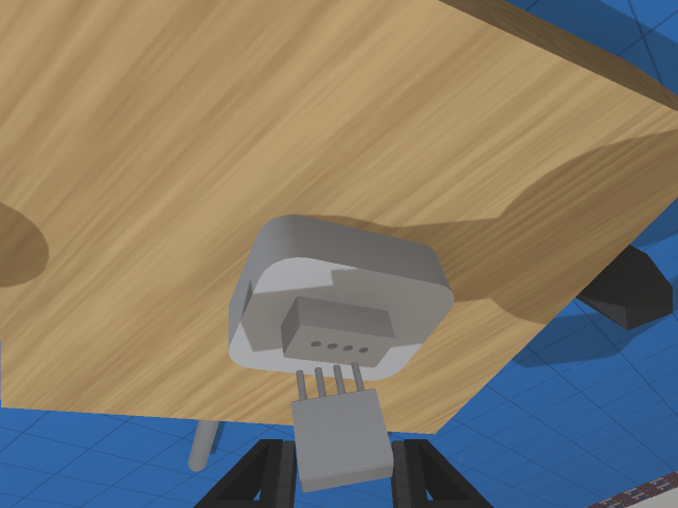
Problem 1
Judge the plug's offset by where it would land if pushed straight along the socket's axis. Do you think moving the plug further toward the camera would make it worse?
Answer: Yes

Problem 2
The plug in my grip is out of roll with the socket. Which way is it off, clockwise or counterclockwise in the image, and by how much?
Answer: Counterclockwise, by 23°.

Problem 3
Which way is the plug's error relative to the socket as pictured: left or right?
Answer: Left

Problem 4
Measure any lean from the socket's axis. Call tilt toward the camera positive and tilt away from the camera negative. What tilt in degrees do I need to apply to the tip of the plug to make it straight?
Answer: +2°

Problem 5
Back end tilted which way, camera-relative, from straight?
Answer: Toward the camera.
